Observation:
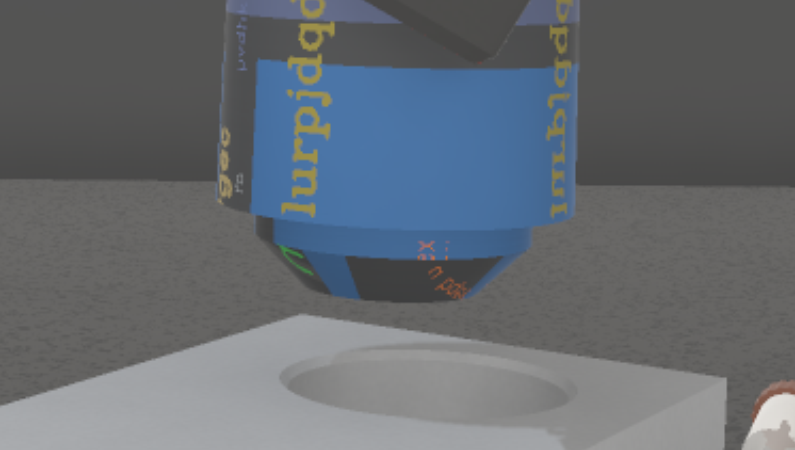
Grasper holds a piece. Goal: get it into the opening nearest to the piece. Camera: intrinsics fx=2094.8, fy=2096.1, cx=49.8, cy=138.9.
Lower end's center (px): [389, 286]
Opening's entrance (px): [426, 382]
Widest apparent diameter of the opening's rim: 279 px
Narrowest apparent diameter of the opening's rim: 64 px
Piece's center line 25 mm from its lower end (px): [398, 65]
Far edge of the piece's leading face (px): [391, 272]
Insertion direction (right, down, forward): [0.00, 0.99, 0.12]
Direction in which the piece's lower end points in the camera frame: [-0.02, 0.99, 0.11]
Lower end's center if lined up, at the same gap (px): [429, 290]

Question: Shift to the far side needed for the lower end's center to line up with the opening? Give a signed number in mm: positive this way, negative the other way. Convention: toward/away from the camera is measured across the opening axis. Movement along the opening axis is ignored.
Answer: -1

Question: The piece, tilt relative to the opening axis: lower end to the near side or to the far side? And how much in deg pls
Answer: Near side, 1°

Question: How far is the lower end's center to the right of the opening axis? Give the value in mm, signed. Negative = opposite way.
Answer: -4

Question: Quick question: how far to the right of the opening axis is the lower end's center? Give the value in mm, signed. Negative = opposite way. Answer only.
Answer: -4
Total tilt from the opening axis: 1°
